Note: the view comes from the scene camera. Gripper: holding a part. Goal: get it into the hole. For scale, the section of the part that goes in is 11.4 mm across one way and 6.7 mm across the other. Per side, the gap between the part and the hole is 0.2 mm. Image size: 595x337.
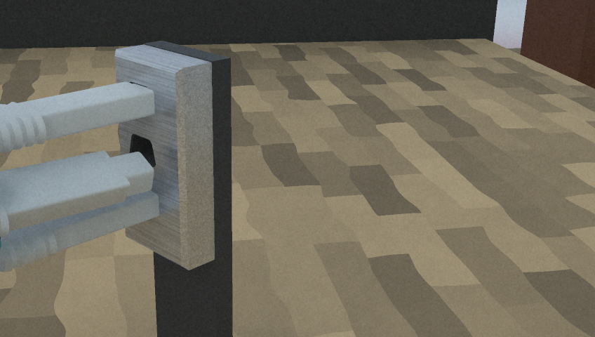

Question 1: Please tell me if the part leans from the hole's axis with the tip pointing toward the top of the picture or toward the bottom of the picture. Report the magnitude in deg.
down, 3 degrees
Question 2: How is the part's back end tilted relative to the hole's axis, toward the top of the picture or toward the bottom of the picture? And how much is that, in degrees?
up, 3 degrees
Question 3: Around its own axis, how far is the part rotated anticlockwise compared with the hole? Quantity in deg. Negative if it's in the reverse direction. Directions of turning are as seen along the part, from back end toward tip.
-27
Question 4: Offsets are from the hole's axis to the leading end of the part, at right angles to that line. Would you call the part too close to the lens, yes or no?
Yes
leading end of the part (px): (143, 168)
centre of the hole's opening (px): (141, 149)
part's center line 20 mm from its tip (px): (79, 183)
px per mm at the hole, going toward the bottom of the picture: 3.5
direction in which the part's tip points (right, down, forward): [0.69, -0.19, 0.70]
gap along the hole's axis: 5.8 mm
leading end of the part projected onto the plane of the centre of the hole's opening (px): (160, 163)
